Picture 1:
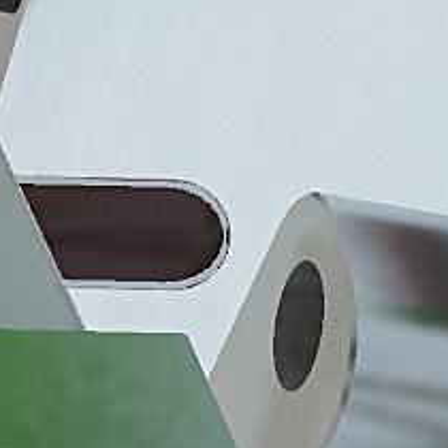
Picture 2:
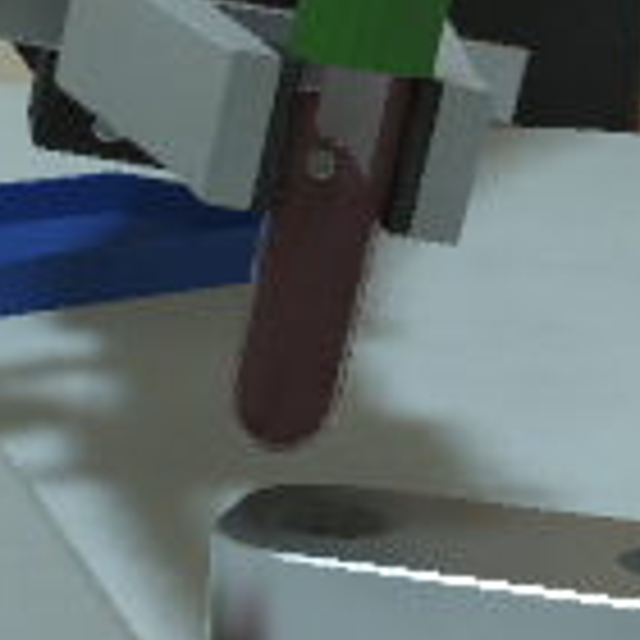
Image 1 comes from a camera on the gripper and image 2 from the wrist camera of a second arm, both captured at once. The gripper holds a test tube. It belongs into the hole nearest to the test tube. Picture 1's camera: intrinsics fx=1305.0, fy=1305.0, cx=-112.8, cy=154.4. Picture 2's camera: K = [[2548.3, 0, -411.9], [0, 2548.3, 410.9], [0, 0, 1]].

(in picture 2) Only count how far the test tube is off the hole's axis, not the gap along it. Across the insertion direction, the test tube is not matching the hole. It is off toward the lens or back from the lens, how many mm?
Toward the lens, 4.6 mm.
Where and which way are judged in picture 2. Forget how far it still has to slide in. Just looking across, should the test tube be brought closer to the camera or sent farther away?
farther away
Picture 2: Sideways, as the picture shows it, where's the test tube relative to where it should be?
Too far left
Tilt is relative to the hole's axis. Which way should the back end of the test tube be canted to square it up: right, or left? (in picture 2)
It should be canted left.
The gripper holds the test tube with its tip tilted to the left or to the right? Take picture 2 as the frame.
The tip is tilted to the left.
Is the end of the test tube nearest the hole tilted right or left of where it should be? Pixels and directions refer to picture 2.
left
